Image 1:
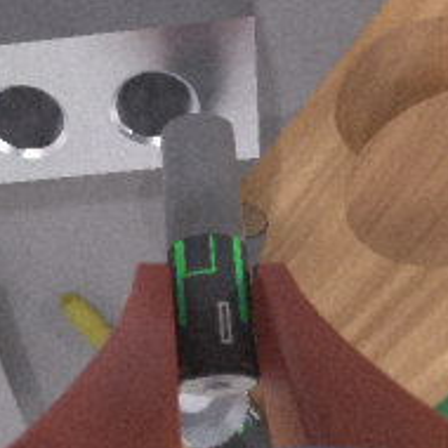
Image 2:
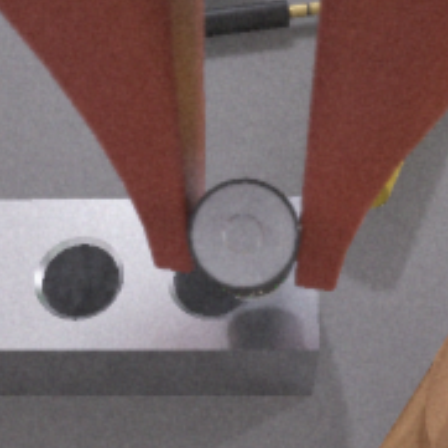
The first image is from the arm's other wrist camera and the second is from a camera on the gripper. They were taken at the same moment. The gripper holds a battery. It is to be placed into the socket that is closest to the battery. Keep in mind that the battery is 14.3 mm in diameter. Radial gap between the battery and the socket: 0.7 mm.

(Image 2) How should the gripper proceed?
Tilt the battery's tail end 2 deg right and 20 deg to the far side, pivoting on its tip. Shift the battery 8.0 mm left and 1.8 mm to the far side. Then slide it straight in.

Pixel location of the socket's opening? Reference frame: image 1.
(154, 109)

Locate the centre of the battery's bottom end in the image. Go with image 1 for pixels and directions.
(196, 132)

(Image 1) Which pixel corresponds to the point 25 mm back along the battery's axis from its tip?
(206, 249)

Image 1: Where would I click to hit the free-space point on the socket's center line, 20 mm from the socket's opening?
(154, 172)

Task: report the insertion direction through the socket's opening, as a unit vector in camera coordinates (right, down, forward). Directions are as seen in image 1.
[-0.01, -0.71, 0.70]

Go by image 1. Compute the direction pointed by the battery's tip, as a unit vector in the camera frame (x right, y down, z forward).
[-0.05, -0.91, 0.41]

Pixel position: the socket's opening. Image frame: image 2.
(212, 276)

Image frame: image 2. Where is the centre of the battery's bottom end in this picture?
(252, 262)

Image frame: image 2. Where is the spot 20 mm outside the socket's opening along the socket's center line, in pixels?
(204, 231)

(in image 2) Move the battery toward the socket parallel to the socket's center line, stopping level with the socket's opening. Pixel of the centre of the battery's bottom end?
(253, 280)

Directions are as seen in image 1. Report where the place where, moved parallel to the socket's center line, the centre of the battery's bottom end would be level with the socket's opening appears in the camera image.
(195, 108)

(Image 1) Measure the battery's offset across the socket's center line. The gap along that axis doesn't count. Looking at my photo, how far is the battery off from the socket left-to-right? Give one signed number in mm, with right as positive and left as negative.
+8.2 mm

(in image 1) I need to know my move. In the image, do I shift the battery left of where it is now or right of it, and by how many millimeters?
Left of it, 8.2 mm
